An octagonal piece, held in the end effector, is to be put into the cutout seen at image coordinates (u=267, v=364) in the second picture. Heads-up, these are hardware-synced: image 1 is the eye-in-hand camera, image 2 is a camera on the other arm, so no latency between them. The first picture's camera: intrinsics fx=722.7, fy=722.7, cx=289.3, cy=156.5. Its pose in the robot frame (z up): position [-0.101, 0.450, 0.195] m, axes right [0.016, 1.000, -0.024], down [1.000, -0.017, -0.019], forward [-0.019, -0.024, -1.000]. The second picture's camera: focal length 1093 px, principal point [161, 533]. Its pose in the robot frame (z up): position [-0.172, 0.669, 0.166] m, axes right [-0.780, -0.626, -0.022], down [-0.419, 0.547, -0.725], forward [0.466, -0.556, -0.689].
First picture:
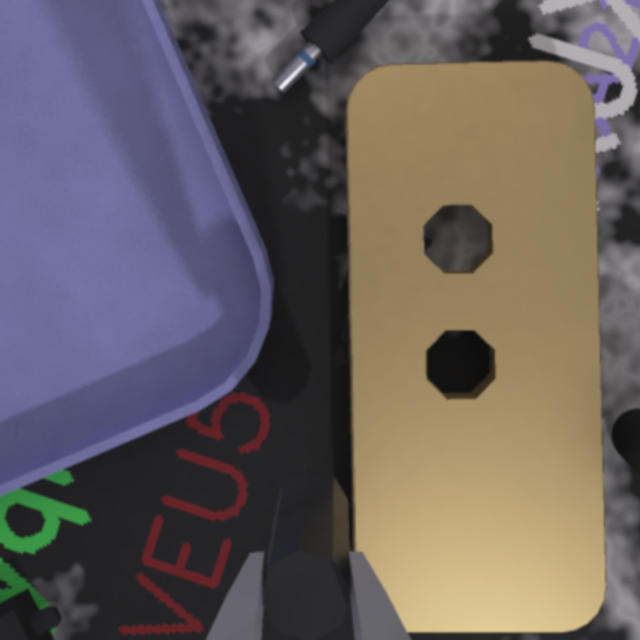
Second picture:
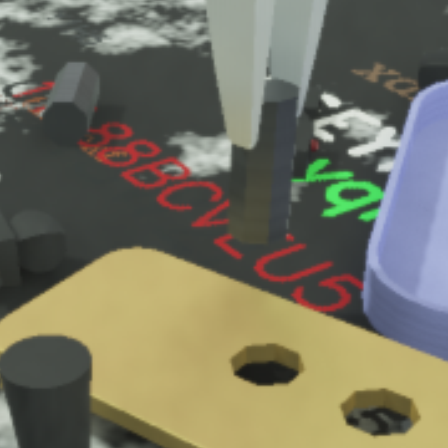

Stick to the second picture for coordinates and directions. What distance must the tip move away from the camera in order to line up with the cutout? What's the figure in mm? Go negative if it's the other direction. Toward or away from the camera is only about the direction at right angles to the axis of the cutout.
-47

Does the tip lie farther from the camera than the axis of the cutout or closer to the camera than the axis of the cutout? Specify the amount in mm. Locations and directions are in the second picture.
Farther, 47 mm

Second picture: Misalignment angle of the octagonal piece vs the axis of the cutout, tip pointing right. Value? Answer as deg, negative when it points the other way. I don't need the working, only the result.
-1

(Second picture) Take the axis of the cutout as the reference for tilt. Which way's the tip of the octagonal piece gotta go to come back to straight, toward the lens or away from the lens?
Away

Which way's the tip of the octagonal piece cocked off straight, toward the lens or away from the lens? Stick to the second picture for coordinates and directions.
Toward

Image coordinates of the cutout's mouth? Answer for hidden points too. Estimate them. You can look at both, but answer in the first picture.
[460, 364]

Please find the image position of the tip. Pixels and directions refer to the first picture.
[311, 503]

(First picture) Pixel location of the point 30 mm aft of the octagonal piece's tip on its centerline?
[306, 576]

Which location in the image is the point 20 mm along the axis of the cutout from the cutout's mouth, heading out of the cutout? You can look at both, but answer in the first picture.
[480, 389]

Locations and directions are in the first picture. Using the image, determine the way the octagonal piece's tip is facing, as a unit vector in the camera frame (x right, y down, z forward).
[0.06, 0.02, 1.00]

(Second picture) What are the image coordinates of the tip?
[257, 230]

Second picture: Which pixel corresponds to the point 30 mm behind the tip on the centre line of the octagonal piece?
[265, 116]

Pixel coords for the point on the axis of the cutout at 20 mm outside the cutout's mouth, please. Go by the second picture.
[271, 290]

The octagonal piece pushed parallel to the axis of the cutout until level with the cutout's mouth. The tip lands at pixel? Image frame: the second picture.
[256, 263]

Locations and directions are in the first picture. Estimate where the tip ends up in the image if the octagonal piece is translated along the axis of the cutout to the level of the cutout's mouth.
[311, 485]

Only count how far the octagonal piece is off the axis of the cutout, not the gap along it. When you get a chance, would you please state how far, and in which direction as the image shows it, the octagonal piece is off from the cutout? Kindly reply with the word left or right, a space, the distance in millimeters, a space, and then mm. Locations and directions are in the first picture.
left 44 mm

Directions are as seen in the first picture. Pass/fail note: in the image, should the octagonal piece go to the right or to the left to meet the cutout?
To the right
